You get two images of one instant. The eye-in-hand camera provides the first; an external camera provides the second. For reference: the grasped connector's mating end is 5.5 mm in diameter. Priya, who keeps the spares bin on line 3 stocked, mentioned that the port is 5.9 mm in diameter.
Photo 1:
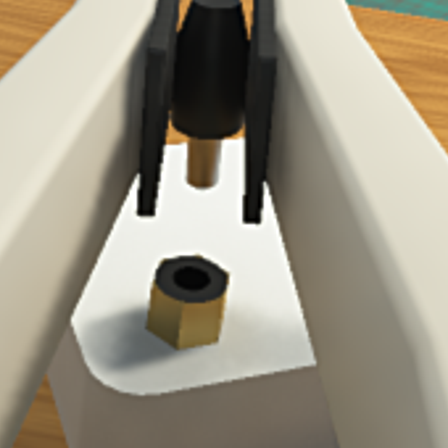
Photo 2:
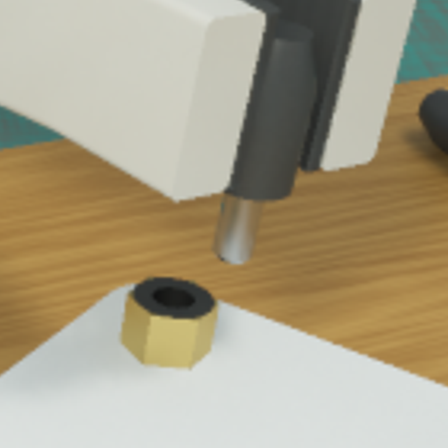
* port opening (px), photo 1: (191, 278)
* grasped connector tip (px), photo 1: (201, 183)
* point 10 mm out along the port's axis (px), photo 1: (199, 221)
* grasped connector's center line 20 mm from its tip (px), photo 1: (211, 69)
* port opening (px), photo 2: (173, 298)
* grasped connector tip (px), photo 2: (230, 257)
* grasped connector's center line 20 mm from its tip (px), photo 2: (263, 117)
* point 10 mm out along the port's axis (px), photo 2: (184, 234)
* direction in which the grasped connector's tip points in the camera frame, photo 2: [-0.10, 0.85, 0.52]
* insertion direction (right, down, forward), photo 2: [-0.06, 0.84, 0.55]
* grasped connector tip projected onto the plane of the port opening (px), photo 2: (217, 328)
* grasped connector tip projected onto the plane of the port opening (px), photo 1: (193, 243)
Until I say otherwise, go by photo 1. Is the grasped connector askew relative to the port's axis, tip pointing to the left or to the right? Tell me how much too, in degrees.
2.8 deg right
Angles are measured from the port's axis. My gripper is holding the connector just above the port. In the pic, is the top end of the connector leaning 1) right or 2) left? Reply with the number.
2
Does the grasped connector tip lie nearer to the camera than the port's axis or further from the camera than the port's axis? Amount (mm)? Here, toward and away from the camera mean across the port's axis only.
9 mm further
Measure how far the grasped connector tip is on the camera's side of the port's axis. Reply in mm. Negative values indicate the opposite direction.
-9
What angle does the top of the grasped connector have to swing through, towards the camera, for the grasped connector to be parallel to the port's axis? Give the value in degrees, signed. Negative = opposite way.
-0.1
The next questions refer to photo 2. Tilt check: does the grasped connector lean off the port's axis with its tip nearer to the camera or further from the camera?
nearer
